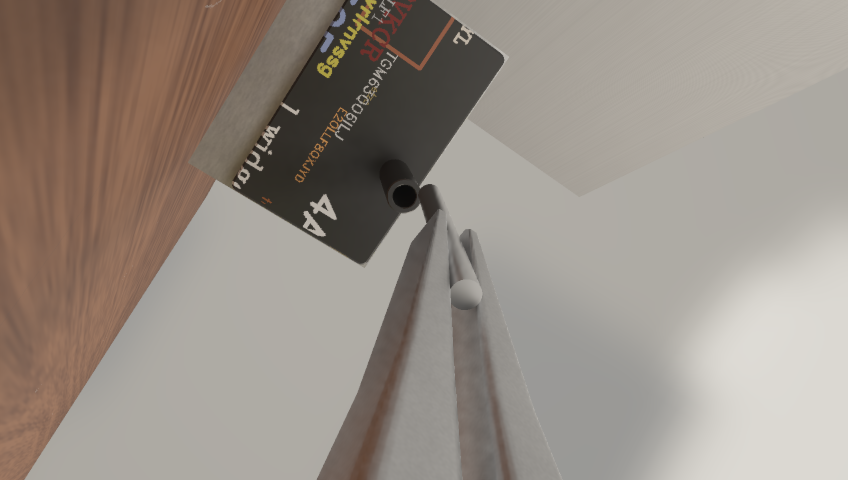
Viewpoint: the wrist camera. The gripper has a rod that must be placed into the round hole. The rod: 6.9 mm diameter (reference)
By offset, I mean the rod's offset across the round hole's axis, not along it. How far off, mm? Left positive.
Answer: -4.8 mm

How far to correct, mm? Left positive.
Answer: 4.8 mm

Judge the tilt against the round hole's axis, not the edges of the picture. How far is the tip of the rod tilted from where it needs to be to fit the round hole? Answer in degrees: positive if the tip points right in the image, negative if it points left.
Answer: +2°

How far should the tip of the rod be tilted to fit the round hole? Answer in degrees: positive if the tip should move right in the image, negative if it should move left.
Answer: -2°

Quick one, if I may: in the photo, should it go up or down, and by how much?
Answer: Down, 7.1 mm

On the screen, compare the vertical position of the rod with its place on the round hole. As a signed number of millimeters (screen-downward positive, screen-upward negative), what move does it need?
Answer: +7.1 mm

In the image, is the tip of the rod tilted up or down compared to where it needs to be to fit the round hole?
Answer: up
